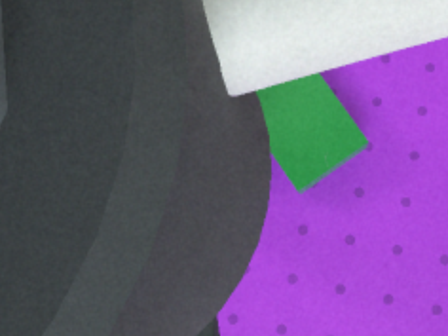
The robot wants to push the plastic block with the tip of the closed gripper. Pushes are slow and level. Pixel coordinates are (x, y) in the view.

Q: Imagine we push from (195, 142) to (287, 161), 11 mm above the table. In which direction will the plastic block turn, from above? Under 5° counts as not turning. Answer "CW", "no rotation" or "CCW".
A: CCW
